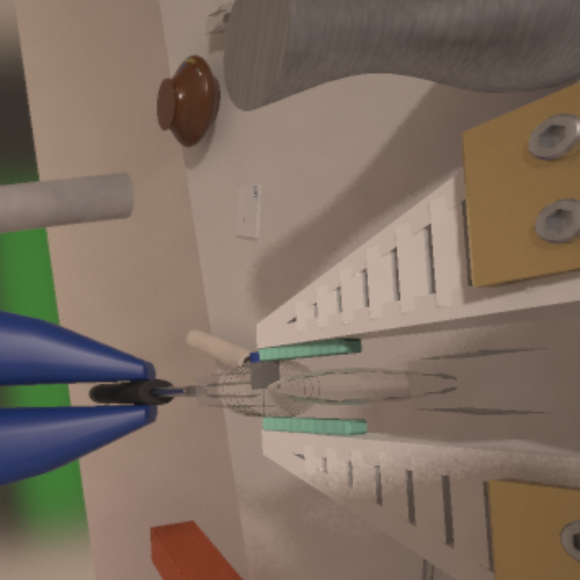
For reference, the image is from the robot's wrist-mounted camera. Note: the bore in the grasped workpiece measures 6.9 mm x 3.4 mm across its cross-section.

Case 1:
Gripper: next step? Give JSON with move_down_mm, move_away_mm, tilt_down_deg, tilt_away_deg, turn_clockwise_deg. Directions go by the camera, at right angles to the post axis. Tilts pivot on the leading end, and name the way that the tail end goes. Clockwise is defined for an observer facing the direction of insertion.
{"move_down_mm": 0.0, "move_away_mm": 0.0, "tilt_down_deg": 0, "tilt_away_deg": 0, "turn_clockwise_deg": 0}
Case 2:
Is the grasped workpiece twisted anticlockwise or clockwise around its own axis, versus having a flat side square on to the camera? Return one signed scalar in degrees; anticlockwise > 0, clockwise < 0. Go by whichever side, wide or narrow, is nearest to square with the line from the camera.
0
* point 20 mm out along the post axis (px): [238, 389]
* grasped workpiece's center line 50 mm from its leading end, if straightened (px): [396, 385]
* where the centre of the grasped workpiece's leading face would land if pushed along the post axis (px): [196, 391]
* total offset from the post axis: 0.0 mm
